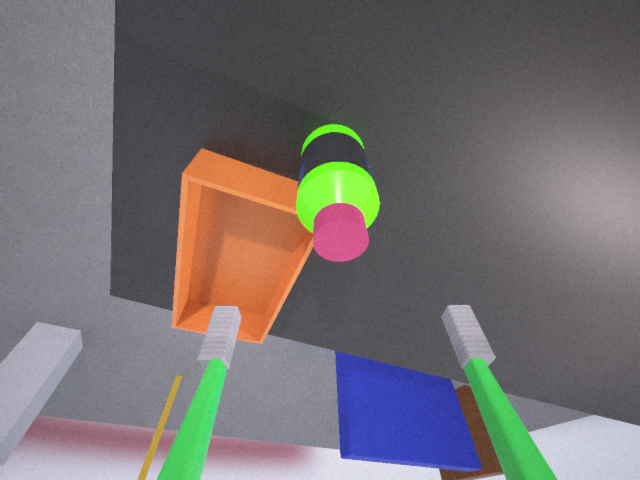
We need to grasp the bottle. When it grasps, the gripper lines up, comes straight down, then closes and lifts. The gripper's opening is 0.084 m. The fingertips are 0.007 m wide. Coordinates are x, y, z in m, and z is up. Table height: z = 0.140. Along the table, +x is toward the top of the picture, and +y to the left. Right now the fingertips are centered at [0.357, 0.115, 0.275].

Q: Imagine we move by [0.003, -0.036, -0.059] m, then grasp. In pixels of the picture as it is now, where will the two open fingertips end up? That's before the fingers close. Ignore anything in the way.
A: [324, 218] and [471, 218]

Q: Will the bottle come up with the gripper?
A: No.

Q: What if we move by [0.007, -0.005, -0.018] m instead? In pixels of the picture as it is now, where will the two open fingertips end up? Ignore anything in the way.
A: [257, 267] and [446, 267]

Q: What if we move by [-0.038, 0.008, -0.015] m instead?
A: [245, 326] and [398, 326]

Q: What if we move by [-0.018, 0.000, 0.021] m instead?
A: [237, 382] and [448, 381]

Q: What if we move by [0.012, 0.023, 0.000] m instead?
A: [172, 294] and [392, 293]
